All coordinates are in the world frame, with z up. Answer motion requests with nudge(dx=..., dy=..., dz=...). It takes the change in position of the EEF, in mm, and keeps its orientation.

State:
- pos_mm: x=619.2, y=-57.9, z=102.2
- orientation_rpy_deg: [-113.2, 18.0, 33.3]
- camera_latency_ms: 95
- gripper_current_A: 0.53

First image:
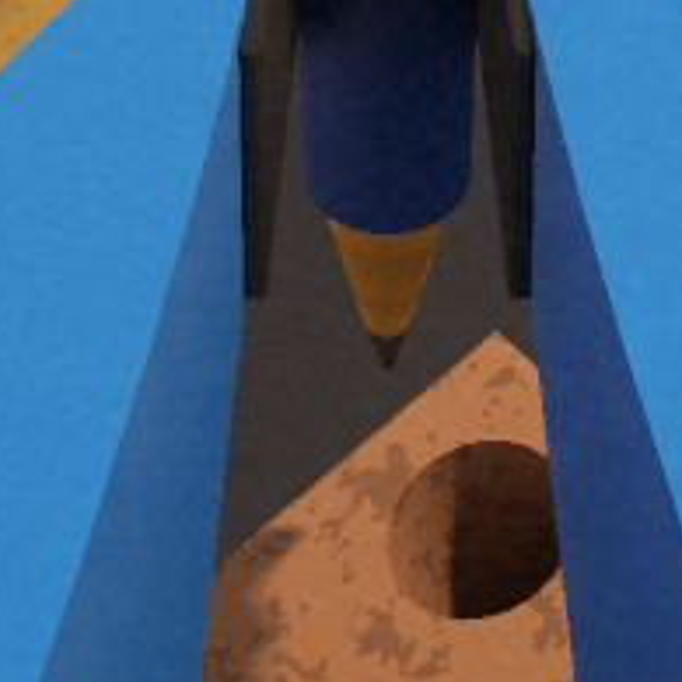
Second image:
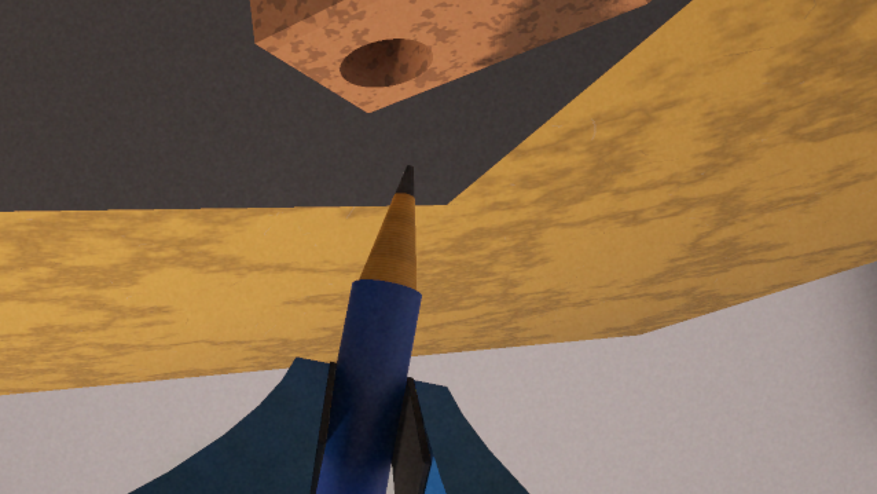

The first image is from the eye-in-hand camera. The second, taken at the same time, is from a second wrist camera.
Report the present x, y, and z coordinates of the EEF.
x=619.2, y=-57.9, z=102.2
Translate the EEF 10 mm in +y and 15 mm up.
nudge(dx=0.0, dy=10.0, dz=15.0)
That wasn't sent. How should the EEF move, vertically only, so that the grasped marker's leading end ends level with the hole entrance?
nudge(dx=0.0, dy=0.0, dz=-18.4)
